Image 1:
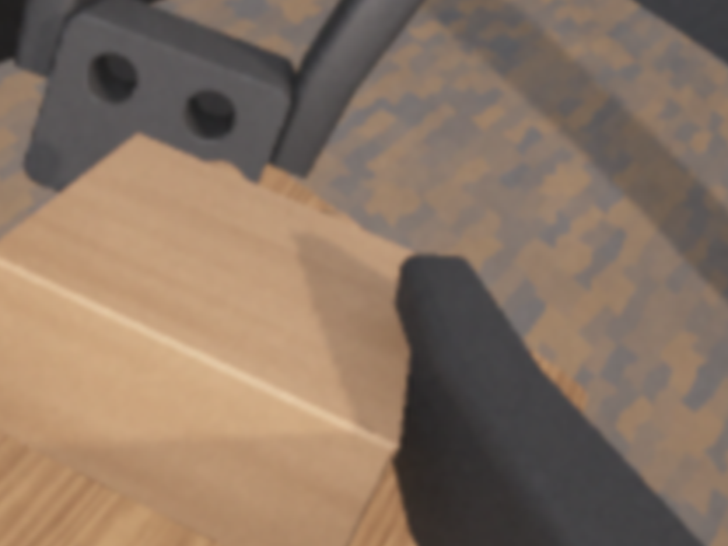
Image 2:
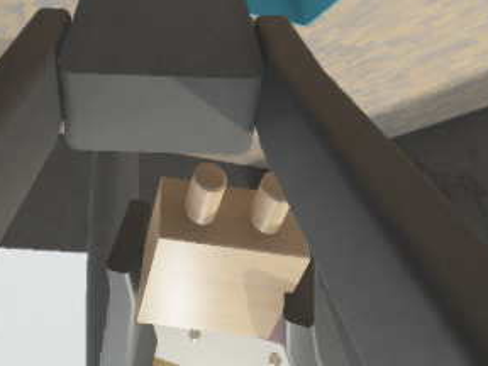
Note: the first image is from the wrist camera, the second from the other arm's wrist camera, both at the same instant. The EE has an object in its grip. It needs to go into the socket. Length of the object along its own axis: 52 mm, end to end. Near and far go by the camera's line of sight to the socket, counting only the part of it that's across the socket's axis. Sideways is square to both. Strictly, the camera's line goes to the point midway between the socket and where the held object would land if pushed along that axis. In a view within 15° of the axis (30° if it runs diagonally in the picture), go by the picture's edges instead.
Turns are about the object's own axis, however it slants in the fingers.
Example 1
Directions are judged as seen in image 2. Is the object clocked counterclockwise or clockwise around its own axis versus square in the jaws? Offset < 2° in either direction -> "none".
Counterclockwise
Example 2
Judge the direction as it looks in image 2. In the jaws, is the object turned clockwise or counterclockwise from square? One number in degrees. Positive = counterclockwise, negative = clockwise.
16
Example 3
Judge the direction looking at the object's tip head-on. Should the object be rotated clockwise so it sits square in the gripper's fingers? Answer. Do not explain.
Yes
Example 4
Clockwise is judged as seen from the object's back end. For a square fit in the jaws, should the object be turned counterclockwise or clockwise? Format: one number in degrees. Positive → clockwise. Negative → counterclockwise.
-16
